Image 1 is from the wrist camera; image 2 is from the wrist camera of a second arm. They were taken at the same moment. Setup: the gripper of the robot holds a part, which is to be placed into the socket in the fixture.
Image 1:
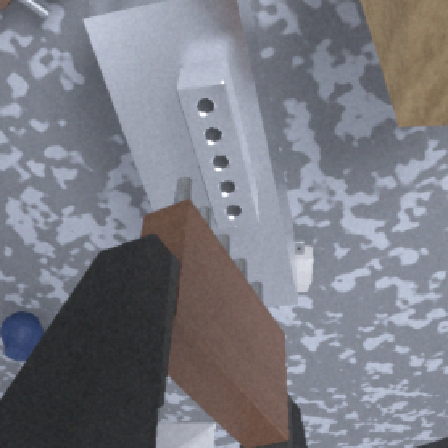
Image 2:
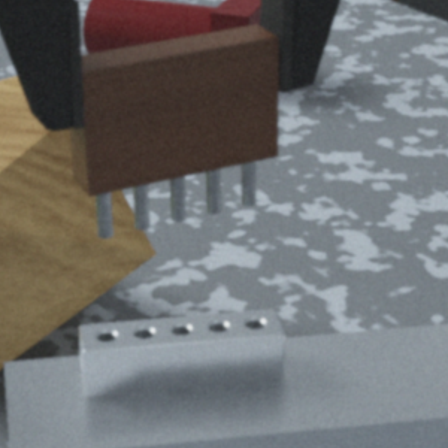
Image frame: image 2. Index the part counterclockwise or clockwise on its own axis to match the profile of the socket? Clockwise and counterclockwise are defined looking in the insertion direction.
Clockwise
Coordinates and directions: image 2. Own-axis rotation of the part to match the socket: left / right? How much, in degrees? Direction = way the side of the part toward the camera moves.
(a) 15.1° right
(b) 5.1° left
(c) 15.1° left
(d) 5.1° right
c
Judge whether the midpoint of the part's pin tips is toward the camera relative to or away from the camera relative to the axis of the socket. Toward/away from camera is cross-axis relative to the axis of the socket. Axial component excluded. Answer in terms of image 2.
Away
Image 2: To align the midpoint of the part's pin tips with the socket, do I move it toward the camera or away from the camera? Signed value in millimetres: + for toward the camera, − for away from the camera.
1.6
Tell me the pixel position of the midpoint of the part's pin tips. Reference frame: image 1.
[223, 238]
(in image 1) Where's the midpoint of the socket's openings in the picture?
[220, 163]
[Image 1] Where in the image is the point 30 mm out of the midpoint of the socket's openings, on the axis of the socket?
[214, 255]
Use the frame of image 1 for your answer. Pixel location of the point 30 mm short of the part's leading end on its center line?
[217, 360]
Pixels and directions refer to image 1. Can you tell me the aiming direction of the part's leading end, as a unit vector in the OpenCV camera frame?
[0.03, -0.61, 0.79]
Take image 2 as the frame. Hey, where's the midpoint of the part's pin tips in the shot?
[178, 218]
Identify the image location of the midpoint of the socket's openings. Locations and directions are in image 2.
[181, 329]
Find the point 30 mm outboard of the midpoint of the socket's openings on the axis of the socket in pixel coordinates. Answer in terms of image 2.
[180, 203]
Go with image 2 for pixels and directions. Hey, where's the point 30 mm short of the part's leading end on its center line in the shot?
[173, 80]
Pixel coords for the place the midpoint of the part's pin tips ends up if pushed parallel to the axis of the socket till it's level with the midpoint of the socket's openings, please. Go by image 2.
[179, 325]
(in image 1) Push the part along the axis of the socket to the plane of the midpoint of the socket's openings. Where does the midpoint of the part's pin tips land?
[227, 161]
